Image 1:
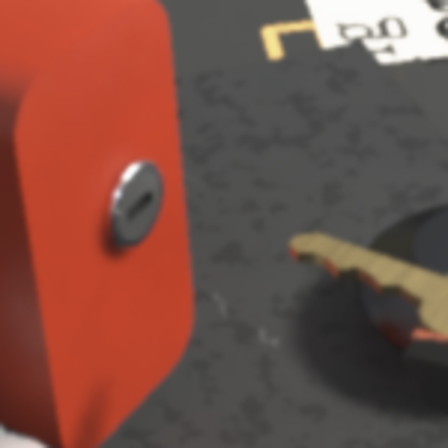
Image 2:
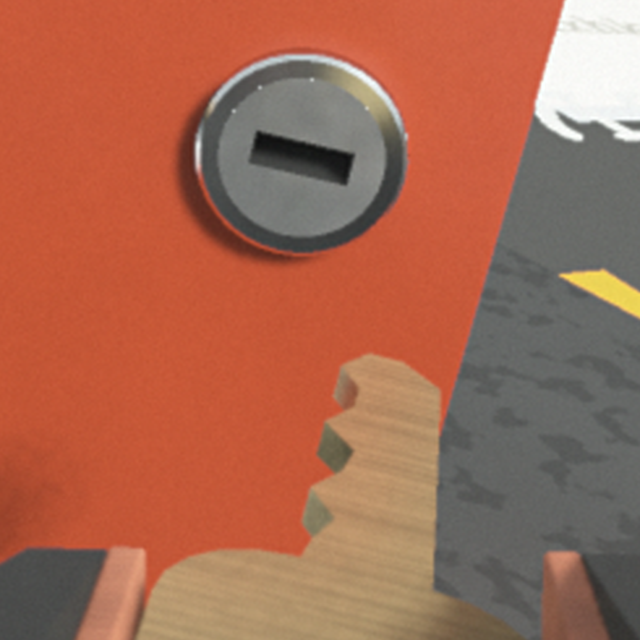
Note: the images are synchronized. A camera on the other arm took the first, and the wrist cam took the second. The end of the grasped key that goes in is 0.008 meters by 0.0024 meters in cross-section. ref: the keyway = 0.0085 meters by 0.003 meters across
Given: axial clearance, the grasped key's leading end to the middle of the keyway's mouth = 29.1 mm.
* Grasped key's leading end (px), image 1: (292, 244)
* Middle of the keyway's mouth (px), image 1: (139, 206)
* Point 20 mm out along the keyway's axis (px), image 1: (228, 234)
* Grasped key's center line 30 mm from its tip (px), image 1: (437, 295)
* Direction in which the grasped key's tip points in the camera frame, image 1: [-0.77, -0.29, 0.57]
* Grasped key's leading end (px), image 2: (381, 373)
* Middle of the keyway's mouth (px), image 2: (301, 158)
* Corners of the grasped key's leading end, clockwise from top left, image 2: (369, 353), (402, 362), (394, 393), (360, 384)
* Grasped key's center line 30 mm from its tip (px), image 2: (355, 602)
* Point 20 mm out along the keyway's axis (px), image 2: (294, 245)
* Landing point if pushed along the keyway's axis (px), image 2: (377, 224)
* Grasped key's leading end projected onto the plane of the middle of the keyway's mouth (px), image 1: (162, 204)
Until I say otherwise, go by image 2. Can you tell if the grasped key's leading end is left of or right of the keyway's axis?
Right
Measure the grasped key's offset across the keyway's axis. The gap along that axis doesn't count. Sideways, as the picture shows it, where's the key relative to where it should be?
Too far right
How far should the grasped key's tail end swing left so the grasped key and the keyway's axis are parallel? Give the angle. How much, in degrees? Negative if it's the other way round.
-3
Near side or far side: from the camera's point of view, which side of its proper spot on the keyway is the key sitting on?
Far side
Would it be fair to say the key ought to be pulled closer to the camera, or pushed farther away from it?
pulled
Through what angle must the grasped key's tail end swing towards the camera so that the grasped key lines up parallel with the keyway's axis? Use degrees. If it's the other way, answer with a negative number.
-1
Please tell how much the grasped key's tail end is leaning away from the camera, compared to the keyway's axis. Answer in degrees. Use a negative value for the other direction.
-1
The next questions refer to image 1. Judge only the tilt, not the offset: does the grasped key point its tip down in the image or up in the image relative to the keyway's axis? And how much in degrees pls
Up, 2 degrees
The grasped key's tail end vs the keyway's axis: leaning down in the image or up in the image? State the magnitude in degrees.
Down, 2 degrees
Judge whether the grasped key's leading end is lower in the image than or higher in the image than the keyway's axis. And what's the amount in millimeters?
Higher, 2 mm
